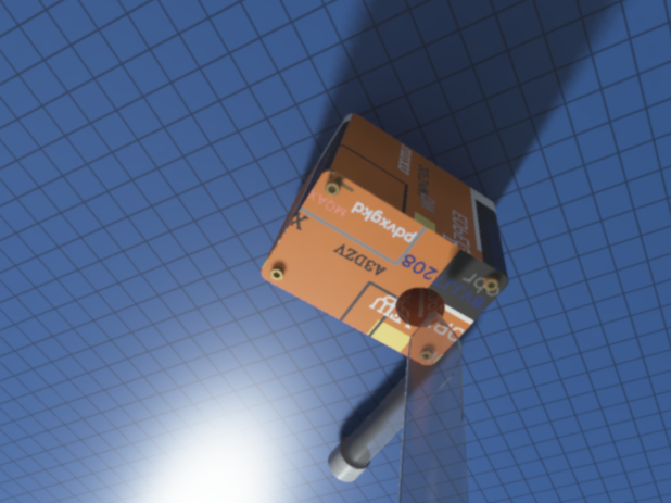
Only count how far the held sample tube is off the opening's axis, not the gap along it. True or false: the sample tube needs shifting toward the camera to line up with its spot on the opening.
False

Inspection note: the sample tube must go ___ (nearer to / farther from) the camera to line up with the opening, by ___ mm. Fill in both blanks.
Farther from, 1.3 mm

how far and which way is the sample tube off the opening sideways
5.1 mm right
